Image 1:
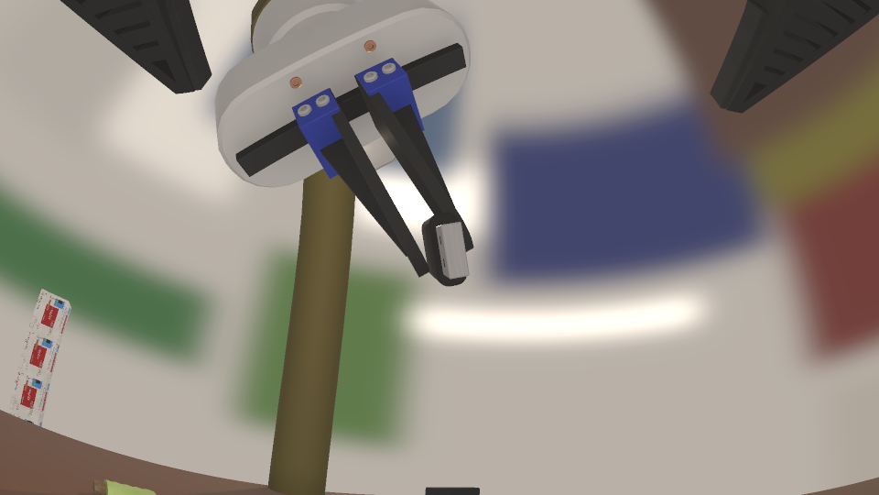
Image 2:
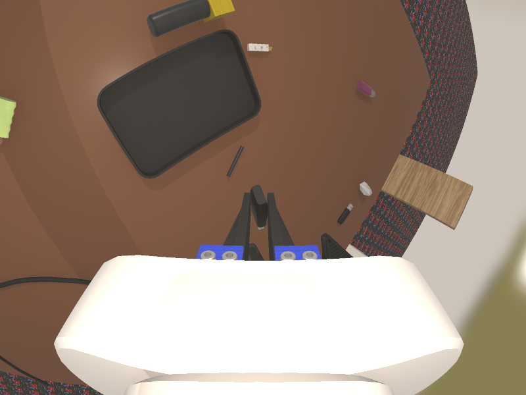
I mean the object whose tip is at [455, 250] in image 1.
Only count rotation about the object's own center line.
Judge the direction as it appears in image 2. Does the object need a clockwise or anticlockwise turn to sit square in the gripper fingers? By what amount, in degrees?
clockwise, 19°
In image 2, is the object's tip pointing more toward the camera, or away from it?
away
